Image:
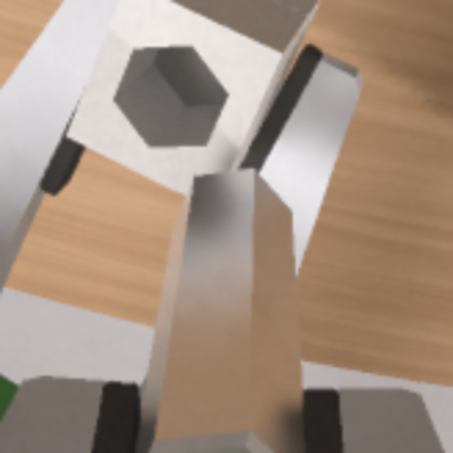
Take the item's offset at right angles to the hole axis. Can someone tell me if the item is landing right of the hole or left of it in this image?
It's landing right of it.
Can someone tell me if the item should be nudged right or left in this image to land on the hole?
It should be nudged left.
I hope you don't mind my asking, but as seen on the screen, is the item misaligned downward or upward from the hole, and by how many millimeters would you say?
Downward, 9.2 mm
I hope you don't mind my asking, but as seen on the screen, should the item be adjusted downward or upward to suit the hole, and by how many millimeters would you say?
Upward, 9.2 mm
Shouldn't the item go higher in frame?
Yes
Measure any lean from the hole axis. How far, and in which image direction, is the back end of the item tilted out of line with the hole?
11° to the right
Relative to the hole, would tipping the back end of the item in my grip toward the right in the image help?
No
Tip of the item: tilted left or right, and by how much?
Left by 11°
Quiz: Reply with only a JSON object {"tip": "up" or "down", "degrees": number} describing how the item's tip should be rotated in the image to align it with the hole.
{"tip": "down", "degrees": 2}
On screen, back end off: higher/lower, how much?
Lower, 2°
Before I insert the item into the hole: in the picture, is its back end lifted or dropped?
Dropped
